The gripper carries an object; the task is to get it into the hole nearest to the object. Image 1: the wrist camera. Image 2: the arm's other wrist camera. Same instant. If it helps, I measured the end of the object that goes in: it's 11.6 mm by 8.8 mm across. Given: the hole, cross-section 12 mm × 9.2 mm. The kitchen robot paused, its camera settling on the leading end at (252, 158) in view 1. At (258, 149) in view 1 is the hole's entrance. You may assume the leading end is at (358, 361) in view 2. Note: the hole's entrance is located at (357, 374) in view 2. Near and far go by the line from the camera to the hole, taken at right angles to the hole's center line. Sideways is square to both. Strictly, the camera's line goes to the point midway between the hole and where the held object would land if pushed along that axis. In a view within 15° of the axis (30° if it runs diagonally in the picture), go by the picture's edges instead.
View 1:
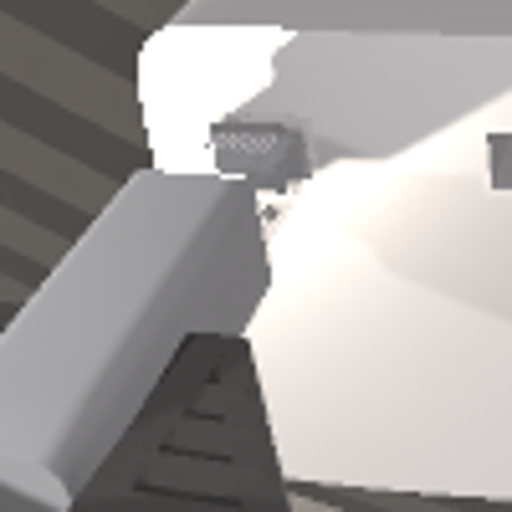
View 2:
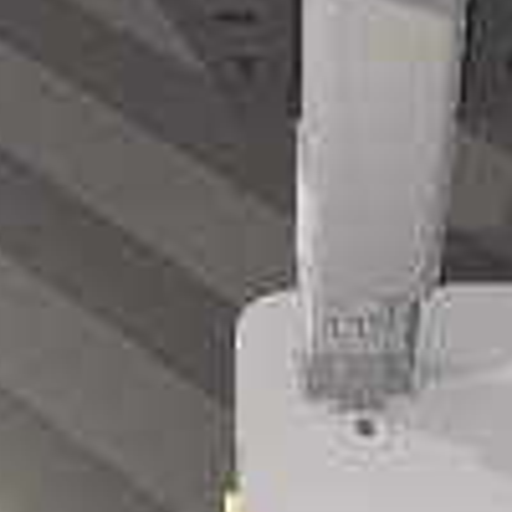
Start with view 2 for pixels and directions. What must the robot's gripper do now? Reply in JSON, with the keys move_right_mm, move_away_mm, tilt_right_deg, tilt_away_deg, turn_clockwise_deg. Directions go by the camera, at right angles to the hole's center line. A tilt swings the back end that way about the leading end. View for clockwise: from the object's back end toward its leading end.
{"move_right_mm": 0.0, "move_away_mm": 0.0, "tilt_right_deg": 0, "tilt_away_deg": 0, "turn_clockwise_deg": 0}
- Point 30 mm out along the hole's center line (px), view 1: (153, 301)
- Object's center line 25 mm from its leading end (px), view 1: (165, 284)
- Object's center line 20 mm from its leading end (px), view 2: (367, 223)
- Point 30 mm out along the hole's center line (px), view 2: (371, 161)
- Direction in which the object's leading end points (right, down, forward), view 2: [0.04, 0.76, 0.64]
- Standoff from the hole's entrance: 2.1 mm
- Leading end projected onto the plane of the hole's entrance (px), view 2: (357, 374)
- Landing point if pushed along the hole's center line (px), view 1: (258, 149)
